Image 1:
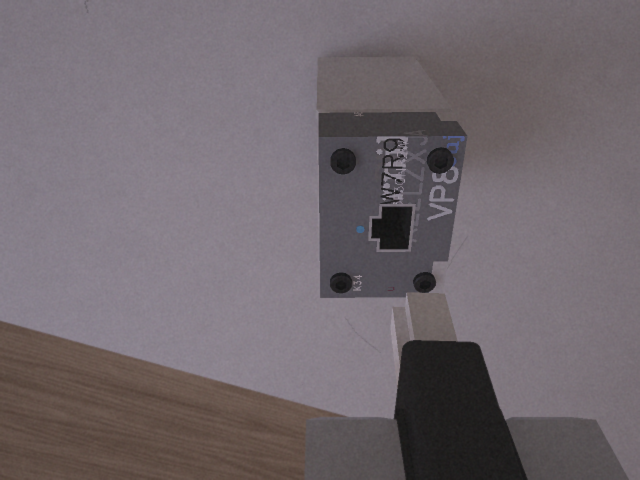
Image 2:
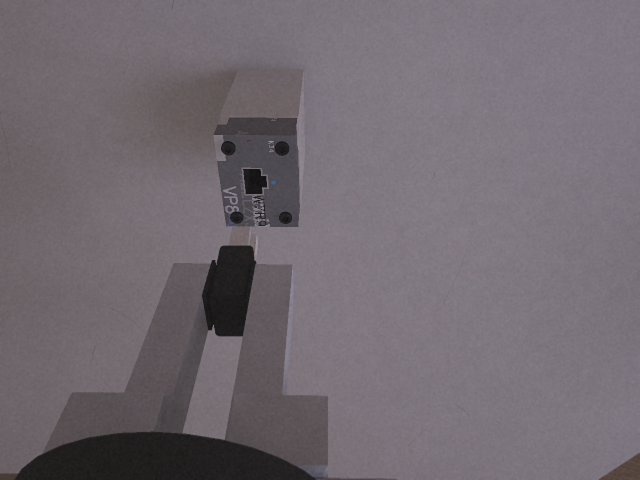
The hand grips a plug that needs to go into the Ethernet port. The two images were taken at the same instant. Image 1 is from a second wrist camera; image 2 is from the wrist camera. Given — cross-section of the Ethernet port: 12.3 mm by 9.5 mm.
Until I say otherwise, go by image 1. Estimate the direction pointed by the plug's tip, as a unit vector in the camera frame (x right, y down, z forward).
[0.04, -0.53, 0.84]

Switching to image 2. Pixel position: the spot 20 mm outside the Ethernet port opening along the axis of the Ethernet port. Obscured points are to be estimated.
[247, 207]

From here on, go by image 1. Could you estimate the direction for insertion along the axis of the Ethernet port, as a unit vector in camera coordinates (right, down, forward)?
[0.00, -0.53, 0.85]

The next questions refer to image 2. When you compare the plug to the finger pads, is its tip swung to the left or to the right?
Left

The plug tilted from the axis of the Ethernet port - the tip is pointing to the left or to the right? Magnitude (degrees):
2 degrees left

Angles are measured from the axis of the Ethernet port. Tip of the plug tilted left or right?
Left

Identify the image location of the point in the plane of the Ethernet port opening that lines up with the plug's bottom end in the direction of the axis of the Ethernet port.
[253, 187]

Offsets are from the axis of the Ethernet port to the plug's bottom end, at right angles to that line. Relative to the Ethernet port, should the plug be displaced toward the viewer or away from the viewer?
Toward the viewer

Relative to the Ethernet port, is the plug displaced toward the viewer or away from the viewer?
Away from the viewer

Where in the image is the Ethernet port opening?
[253, 181]

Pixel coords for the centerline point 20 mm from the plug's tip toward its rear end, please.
[237, 274]

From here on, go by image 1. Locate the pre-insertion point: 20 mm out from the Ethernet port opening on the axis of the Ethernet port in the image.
[407, 276]

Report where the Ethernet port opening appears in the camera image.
[395, 228]

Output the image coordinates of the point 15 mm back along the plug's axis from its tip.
[434, 381]

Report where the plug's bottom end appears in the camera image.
[421, 317]

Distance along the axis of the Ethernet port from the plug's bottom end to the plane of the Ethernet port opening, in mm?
36.3 mm

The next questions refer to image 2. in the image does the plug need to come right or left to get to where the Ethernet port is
left

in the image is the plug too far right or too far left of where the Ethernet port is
too far right

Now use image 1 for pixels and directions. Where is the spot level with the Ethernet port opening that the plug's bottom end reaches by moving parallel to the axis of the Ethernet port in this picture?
[396, 218]

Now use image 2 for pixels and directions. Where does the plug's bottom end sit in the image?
[242, 238]

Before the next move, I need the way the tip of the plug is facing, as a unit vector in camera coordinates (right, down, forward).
[-0.03, -0.61, 0.79]

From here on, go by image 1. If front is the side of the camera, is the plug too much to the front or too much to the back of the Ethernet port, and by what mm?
Too much to the front, 2.9 mm.

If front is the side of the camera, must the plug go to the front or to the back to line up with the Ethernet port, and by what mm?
To the back, 2.9 mm.
